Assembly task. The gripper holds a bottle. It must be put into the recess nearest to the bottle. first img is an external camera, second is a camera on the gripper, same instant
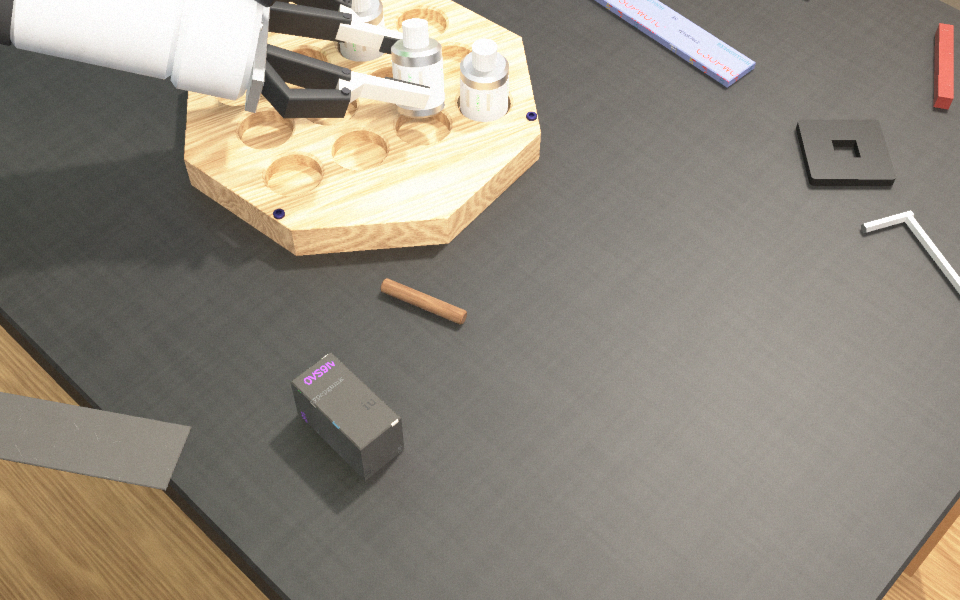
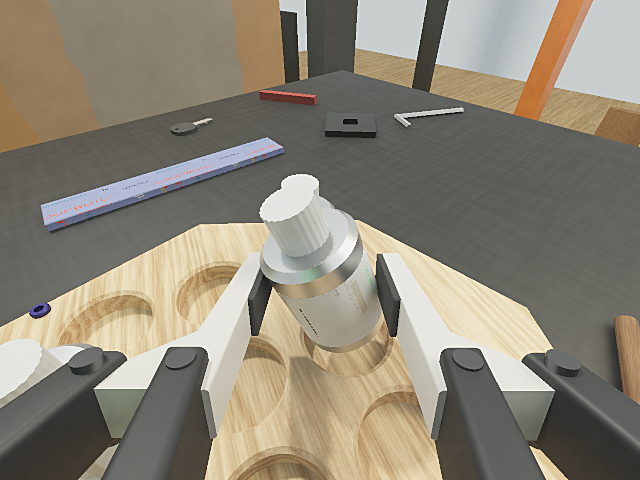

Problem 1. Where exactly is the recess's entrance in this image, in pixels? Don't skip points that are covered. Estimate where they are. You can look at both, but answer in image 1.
[422, 124]
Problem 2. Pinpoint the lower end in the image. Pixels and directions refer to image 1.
[420, 109]
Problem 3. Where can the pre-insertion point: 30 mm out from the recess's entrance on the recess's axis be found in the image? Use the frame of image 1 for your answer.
[420, 85]
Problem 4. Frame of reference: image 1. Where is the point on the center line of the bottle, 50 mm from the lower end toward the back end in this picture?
[414, 24]
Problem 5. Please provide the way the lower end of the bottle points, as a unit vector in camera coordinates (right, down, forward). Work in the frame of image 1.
[0.03, 0.83, 0.56]
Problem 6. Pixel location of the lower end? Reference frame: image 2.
[345, 316]
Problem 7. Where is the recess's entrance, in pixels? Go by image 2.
[346, 331]
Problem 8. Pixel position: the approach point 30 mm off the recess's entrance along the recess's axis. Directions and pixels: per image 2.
[351, 277]
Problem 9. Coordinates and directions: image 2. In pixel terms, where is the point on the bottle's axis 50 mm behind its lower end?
[287, 204]
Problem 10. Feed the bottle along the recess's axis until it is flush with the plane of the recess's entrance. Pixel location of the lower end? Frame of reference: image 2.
[343, 333]
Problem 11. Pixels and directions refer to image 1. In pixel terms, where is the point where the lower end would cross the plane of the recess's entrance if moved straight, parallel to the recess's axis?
[421, 123]
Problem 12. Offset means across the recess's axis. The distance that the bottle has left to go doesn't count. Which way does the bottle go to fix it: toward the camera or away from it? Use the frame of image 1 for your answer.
Toward the camera, 0.9 mm.
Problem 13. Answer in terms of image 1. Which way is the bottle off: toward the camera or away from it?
Away from the camera, 0.9 mm.
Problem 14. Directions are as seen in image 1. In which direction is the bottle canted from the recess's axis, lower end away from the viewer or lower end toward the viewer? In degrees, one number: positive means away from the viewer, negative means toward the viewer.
-19
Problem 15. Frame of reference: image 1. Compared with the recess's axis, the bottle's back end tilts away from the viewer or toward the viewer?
Away
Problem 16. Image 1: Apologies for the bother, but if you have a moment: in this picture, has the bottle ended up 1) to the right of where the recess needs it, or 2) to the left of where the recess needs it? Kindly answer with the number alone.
2
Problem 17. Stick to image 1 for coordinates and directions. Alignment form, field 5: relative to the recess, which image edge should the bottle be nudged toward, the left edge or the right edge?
Right edge
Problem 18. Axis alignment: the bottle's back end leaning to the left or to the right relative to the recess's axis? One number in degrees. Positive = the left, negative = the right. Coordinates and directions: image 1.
1
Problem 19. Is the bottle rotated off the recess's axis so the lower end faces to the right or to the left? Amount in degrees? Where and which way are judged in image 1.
Right, 1°
